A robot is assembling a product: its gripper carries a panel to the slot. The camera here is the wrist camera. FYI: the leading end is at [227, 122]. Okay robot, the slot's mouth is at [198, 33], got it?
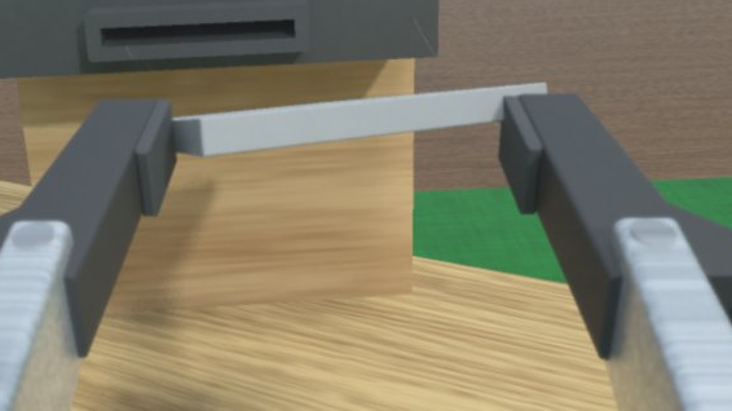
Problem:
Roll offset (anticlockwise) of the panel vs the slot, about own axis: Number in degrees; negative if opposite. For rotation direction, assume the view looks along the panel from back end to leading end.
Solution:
0

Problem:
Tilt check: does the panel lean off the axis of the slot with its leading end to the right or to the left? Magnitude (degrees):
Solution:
left, 12°

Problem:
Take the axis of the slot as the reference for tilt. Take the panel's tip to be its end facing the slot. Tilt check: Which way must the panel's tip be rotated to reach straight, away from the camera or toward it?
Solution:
The tip must be rotated 23° toward the camera.

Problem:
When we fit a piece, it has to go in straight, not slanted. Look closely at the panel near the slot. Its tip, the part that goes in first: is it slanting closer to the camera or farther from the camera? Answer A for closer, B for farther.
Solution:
B

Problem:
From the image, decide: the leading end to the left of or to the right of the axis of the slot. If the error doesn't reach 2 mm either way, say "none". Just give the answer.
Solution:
right

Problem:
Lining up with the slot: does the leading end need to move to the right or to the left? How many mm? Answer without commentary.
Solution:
left, 12 mm

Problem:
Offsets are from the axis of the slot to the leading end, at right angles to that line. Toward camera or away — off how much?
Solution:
16 mm away from the camera.

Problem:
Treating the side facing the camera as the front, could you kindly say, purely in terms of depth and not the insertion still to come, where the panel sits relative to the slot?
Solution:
Behind it
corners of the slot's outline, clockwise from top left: [99, 28], [294, 19], [295, 38], [101, 47]
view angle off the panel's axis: 14°
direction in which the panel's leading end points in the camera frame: [-0.32, 0.07, 0.95]

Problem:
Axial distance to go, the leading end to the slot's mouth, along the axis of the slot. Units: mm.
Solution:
Hard to tell from nearly end-on: probably 19 to 43 mm. A look from the side would settle it.
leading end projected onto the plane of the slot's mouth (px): [230, 91]
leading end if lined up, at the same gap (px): [192, 57]
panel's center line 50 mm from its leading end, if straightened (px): [220, 208]
